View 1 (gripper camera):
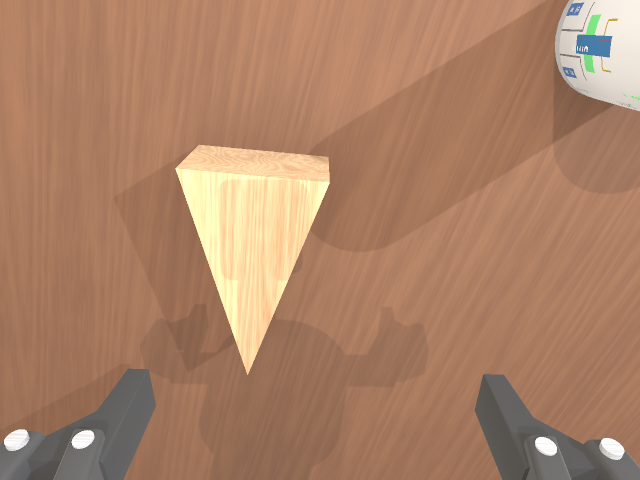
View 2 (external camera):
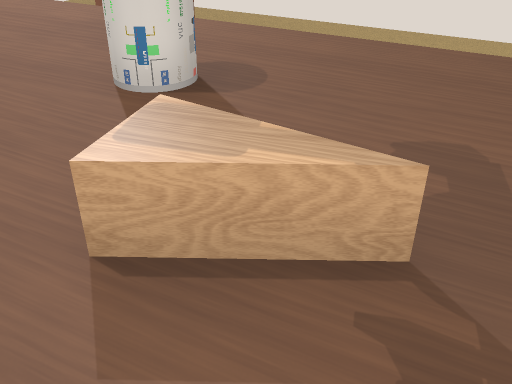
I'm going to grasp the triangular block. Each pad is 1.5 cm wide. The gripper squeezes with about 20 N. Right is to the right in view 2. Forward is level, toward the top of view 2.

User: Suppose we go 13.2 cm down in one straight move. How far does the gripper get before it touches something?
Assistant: About 10.7 cm
